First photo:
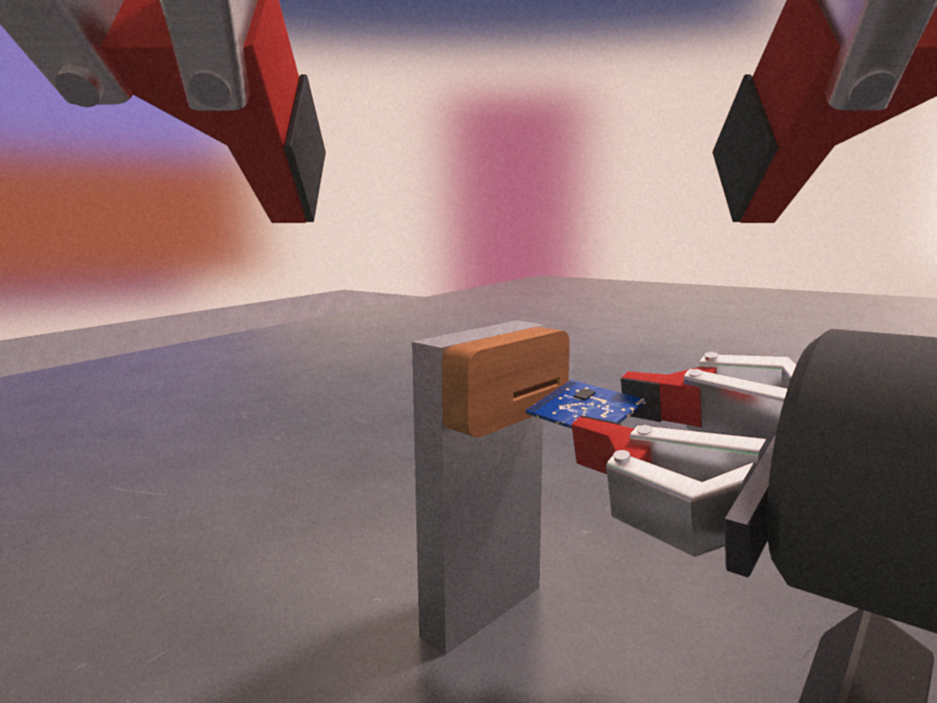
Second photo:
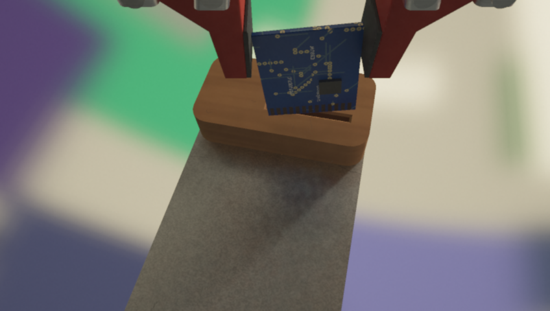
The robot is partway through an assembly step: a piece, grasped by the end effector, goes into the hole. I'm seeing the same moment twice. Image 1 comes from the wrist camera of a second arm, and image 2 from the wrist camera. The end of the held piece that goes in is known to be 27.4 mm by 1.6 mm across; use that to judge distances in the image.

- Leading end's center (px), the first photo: (548, 396)
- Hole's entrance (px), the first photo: (537, 388)
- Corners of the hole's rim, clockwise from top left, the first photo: (514, 393), (558, 379), (558, 383), (514, 398)
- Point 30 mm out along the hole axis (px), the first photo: (606, 404)
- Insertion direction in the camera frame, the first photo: [-0.73, -0.15, 0.67]
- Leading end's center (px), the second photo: (311, 111)
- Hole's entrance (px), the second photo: (307, 111)
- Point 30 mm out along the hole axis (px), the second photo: (309, 42)
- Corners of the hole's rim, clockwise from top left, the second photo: (267, 103), (349, 116), (349, 121), (266, 107)
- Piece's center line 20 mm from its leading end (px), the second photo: (308, 67)
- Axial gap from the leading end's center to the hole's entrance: 4.1 mm
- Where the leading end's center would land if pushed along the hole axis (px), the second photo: (311, 118)
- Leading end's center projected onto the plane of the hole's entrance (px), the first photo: (540, 394)
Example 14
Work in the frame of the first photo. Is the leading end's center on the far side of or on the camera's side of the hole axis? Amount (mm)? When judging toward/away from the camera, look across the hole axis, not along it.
2.5 mm to the far side
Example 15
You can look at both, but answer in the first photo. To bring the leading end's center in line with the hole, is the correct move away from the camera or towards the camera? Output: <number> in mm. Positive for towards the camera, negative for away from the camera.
2.5
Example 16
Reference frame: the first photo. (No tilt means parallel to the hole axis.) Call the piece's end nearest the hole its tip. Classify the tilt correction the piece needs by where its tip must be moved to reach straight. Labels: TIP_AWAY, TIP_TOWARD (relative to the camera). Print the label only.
TIP_TOWARD
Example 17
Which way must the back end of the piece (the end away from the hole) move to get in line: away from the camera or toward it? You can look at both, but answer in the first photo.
Away from the camera
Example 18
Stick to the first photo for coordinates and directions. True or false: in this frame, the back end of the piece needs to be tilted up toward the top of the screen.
True
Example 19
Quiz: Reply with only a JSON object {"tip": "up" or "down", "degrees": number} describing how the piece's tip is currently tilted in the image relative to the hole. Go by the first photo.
{"tip": "up", "degrees": 2}
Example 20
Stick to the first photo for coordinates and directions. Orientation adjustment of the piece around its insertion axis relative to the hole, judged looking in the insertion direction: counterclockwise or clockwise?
clockwise
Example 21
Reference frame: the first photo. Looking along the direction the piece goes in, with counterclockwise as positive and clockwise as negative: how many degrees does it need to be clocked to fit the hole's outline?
-14°
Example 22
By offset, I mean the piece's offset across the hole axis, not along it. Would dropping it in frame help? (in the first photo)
No
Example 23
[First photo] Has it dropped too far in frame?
Yes
